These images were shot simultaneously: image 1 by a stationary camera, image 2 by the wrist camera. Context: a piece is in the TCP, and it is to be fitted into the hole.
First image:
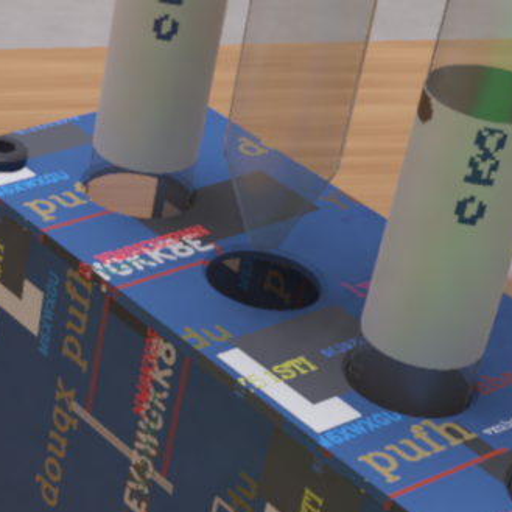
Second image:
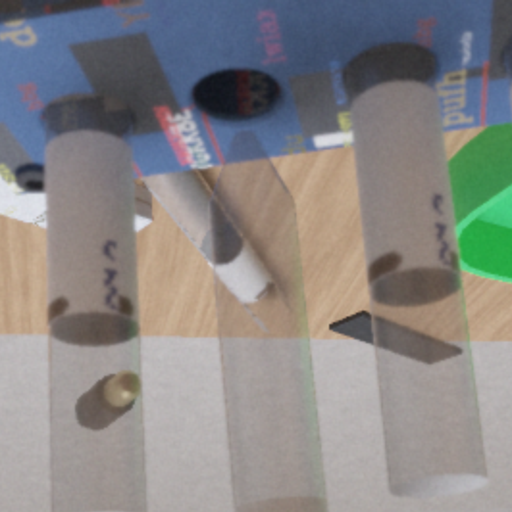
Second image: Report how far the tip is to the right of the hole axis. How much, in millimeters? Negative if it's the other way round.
1

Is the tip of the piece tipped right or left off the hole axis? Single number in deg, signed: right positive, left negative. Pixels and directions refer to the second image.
-1

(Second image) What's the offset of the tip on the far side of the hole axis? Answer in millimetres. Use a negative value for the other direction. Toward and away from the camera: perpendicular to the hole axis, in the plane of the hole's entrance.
2

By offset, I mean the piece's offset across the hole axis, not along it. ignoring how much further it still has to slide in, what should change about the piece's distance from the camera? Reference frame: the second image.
make it closer

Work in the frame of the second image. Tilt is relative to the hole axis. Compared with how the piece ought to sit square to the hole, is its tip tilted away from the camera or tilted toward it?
Toward it
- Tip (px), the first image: (263, 243)
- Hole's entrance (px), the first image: (264, 276)
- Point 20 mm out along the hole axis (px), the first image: (300, 116)
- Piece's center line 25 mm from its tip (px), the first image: (305, 37)
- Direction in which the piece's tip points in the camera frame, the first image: [-0.04, 0.80, 0.60]
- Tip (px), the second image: (244, 136)
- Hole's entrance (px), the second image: (236, 98)
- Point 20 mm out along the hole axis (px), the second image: (245, 224)
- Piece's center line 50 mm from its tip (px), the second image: (277, 472)
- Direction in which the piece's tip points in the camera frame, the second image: [-0.10, -0.97, 0.21]
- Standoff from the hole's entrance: 5 mm
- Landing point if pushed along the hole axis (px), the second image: (242, 105)
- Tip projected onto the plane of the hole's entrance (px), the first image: (254, 282)
